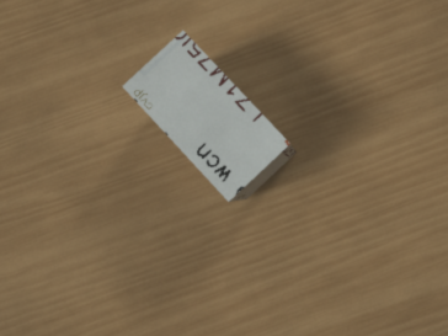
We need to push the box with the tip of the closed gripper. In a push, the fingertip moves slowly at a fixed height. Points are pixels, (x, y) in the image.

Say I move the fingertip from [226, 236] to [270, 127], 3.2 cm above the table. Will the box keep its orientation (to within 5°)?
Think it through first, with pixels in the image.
In the image, it goes mostly up.
The center of mass is at [217, 122]. Projected to the push's height, it's at [212, 118].
The push's line passes right of the center of mass.
Pushing up, right of the center of mass, turns it counterclockwise.
Answer: No
